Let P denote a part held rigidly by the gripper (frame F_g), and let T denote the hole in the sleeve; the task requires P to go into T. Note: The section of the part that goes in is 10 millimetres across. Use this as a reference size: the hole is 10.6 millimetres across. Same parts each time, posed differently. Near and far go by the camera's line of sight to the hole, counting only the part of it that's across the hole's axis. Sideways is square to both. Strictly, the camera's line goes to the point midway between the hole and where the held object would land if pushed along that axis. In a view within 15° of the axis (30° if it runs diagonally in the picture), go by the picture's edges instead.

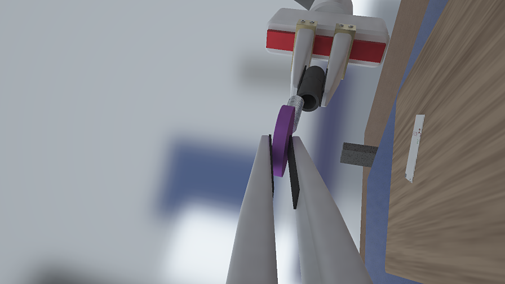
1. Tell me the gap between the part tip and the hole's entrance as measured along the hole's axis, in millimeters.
2 mm

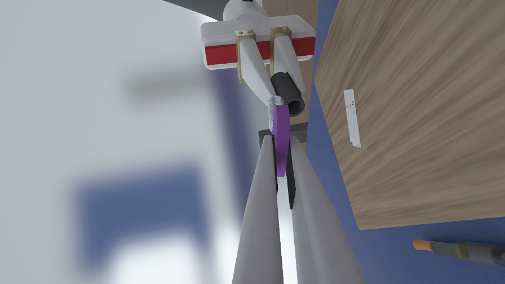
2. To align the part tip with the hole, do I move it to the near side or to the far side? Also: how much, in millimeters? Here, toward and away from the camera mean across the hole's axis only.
far side, 12 mm
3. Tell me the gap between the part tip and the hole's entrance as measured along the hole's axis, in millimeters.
2 mm

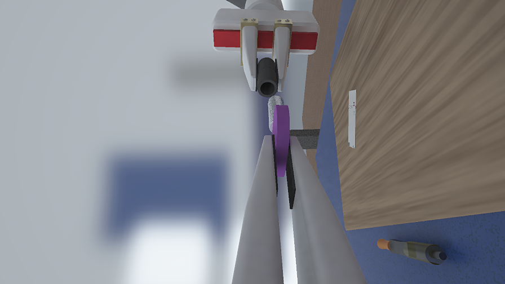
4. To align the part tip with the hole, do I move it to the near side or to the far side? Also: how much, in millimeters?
far side, 5 mm
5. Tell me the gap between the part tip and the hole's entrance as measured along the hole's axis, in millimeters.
29 mm

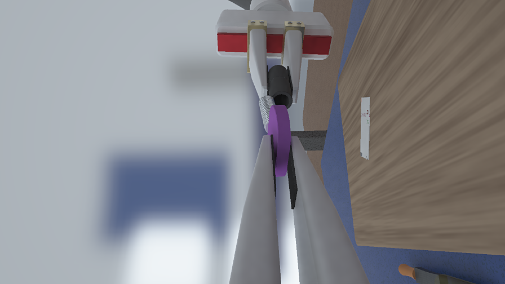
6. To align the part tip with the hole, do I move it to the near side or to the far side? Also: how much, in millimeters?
far side, 2 mm
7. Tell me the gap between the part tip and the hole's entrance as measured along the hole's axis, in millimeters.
2 mm

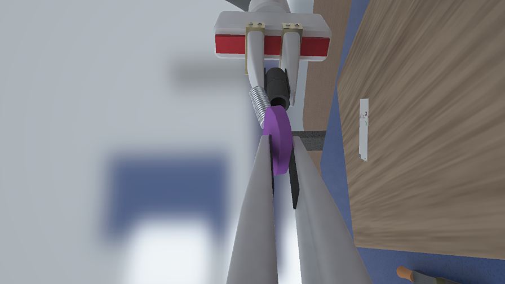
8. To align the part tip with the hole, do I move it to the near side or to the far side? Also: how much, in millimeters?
far side, 11 mm
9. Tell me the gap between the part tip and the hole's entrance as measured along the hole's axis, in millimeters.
2 mm
